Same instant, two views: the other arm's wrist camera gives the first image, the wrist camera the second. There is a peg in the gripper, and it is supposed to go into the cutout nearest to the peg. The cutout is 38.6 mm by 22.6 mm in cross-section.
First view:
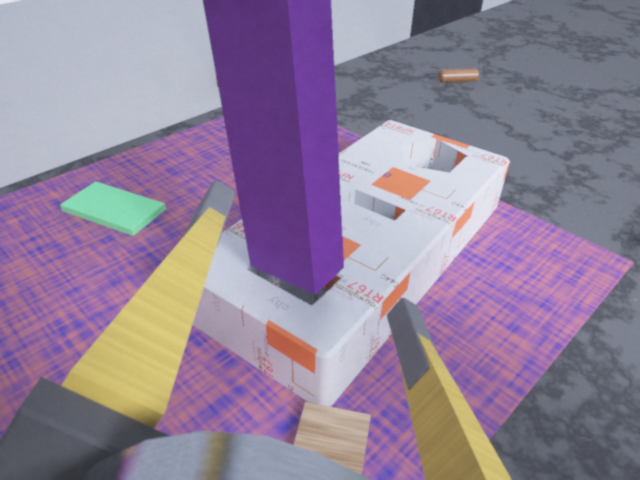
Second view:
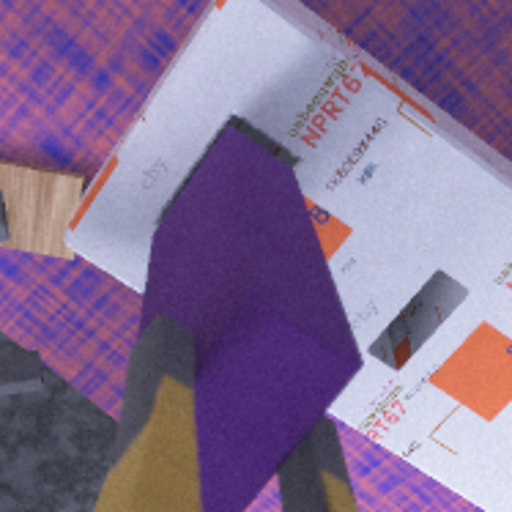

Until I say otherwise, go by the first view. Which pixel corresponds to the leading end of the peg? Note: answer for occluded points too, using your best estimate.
(296, 268)

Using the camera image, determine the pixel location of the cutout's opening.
(293, 271)

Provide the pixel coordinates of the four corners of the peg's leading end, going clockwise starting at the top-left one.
(254, 267), (281, 246), (340, 270), (314, 294)

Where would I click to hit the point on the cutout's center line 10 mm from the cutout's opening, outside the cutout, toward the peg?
(293, 255)

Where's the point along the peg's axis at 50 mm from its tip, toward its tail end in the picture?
(285, 171)

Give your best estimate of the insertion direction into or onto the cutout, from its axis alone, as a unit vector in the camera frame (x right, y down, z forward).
[-0.02, 0.78, 0.63]

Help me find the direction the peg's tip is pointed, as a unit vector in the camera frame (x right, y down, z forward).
[0.07, 0.82, 0.57]

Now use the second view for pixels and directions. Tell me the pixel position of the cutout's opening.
(226, 191)

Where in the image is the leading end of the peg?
(222, 201)

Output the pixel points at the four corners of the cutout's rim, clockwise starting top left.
(232, 114), (299, 161), (221, 263), (156, 221)

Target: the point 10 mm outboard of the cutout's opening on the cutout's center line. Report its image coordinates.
(225, 204)

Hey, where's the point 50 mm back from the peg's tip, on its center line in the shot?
(226, 257)

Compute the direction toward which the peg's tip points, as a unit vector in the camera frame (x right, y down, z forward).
[-0.04, -0.41, 0.91]

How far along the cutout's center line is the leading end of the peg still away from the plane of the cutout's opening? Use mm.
3.0 mm

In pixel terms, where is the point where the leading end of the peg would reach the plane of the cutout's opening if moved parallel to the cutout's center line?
(222, 197)

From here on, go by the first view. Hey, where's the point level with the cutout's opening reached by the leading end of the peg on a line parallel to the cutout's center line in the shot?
(297, 273)

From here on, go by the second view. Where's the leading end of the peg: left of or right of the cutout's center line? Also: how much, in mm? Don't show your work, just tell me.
left, 0.9 mm

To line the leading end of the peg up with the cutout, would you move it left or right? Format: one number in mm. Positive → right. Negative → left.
0.9

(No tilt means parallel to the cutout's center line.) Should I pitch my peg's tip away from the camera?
No.

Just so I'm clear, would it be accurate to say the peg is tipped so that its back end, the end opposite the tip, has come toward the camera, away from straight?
Yes

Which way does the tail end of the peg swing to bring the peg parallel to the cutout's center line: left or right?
left

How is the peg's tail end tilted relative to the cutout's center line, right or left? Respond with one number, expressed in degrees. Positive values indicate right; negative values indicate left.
3

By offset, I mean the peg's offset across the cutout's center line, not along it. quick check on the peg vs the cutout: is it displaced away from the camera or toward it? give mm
away from the camera, 1.8 mm

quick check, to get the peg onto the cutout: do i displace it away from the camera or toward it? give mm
toward the camera, 1.8 mm
